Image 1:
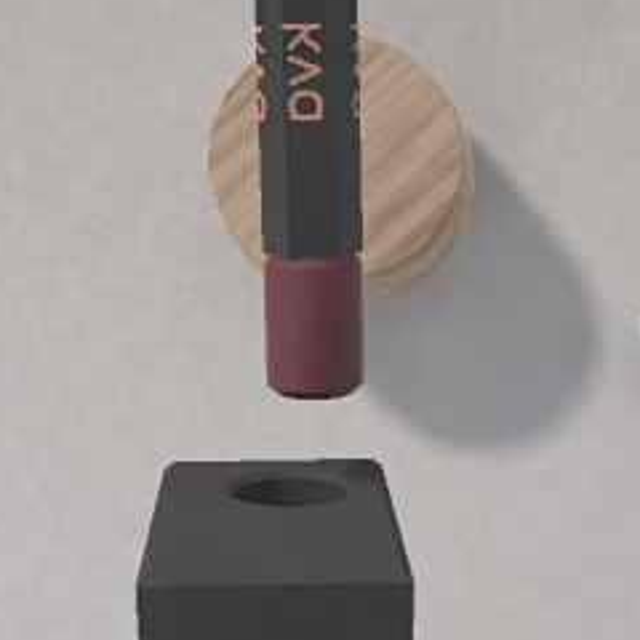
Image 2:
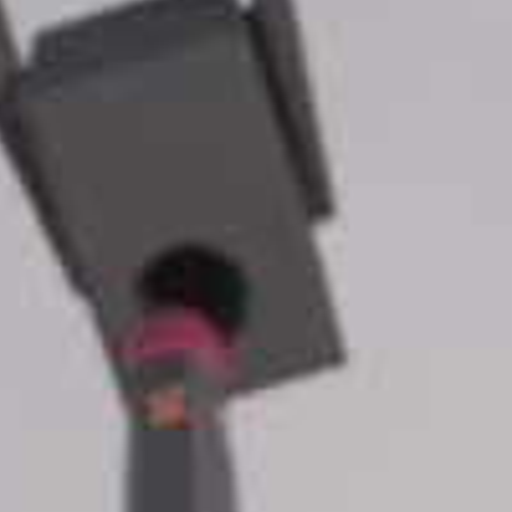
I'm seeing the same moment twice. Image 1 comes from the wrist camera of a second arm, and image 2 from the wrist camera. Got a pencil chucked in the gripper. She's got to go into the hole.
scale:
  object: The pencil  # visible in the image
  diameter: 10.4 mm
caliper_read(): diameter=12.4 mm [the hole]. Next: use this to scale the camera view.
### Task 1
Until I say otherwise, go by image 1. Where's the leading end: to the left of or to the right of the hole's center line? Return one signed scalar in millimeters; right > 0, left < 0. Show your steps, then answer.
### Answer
Leading end at (315, 391), hole at (289, 487)
Gap along the axis ≈ 10.0 mm
Pushed straight in, it lands at (316, 481)
Its miss has a component of 26.6 px right
Scale that way ≈ 9.27 px/mm
Offset = 26.6 / 9.27 = 2.9 mm
Final answer: 2.9
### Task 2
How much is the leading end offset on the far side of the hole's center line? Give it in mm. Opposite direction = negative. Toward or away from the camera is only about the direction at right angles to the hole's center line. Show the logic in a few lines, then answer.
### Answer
Image 1: leading end at (315, 391), hole at (289, 487)
Image 2: leading end at (172, 354), hole at (190, 302)
Let g be the gap along the axis, d the offset away from image 1's camera, and s the offset to the right in image 1
s ≈ 2.9 mm
In image 1 it looks 10.2 mm out along the axis: 0.96 g + 0.28 d = 10.2
In image 2 it looks 5.3 mm out along the axis: 0.25 g + 0.94 d + 0.22 s = 5.3
Solving: g = 10.0 mm, d = 2.3 mm
Final answer: 2.3
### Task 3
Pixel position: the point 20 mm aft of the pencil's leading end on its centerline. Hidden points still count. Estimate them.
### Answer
(311, 204)
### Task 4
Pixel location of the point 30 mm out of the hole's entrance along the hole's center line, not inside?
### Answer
(284, 207)
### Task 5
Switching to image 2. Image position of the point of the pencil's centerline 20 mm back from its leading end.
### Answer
(175, 408)
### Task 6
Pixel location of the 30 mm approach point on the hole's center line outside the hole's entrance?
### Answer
(195, 378)
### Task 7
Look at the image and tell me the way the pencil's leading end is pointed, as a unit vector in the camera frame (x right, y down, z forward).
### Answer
[0.02, -0.38, 0.93]
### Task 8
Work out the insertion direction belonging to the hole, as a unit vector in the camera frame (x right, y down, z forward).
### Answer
[0.03, -0.38, 0.93]
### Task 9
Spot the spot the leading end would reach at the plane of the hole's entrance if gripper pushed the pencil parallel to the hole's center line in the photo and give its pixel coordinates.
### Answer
(171, 329)
